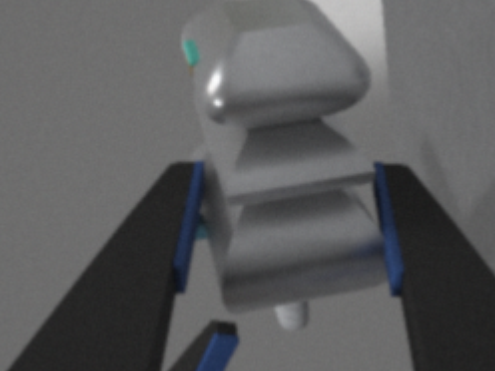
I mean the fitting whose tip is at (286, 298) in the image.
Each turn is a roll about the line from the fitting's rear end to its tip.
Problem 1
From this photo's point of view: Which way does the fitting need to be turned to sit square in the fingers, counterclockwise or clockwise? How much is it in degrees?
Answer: Clockwise, 13.8 degrees
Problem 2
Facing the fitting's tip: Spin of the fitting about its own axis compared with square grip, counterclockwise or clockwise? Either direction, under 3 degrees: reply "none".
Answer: Clockwise
